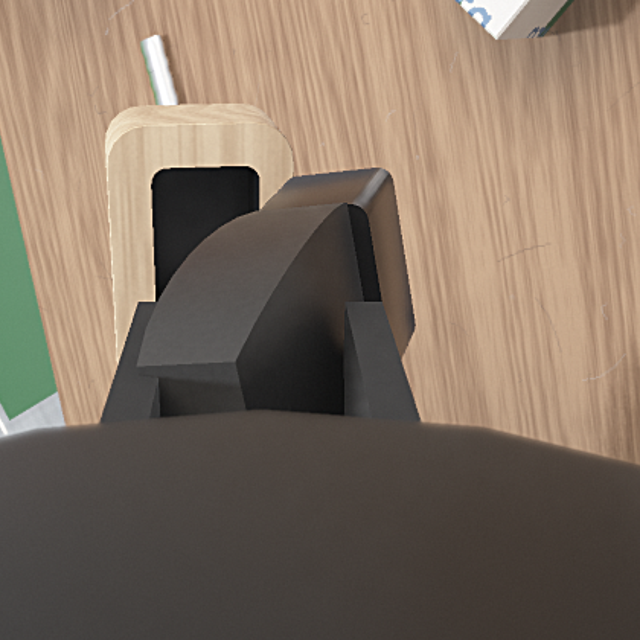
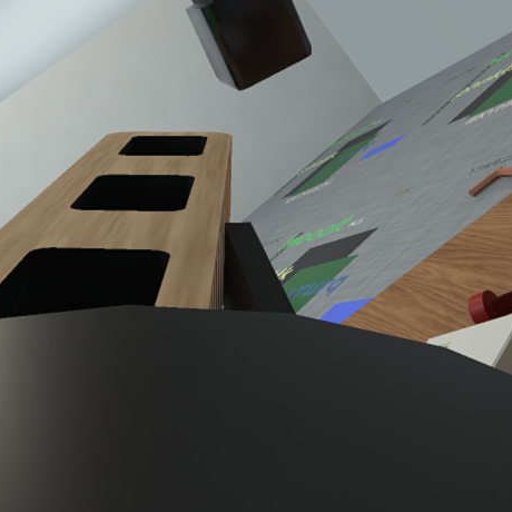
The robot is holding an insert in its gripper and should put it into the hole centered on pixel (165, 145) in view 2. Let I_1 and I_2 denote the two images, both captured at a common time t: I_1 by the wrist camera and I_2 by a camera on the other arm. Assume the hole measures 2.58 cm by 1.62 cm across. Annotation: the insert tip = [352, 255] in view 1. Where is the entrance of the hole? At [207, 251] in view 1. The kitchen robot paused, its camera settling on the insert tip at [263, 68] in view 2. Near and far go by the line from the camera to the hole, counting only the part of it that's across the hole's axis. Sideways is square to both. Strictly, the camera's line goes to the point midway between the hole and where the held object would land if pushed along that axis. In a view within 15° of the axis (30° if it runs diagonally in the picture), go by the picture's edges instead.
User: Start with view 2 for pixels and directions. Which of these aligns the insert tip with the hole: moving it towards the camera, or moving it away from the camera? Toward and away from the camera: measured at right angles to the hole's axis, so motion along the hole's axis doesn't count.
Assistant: Towards
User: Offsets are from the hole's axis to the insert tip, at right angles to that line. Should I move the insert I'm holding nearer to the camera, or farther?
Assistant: I should move it nearer.
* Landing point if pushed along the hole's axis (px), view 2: [261, 143]
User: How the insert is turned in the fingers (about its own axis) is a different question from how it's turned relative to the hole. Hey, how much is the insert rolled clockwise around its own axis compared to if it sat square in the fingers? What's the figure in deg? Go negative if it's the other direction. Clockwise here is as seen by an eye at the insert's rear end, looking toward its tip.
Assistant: -12
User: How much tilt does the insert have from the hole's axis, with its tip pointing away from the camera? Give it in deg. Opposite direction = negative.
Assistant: 4
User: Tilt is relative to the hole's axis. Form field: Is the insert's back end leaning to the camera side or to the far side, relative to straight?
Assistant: The back end leans 4° to the camera side.
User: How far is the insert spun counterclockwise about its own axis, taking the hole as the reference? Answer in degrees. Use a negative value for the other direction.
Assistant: 11
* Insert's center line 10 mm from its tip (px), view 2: [242, 21]
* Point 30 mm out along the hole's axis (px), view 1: [229, 318]
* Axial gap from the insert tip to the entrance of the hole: 14.7 mm
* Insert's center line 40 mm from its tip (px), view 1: [268, 385]
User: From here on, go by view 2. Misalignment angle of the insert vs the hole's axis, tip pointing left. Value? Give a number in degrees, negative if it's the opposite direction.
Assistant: -26
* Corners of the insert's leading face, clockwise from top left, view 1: [287, 179], [391, 167], [416, 329], [317, 335]
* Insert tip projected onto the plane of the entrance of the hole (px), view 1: [331, 227]
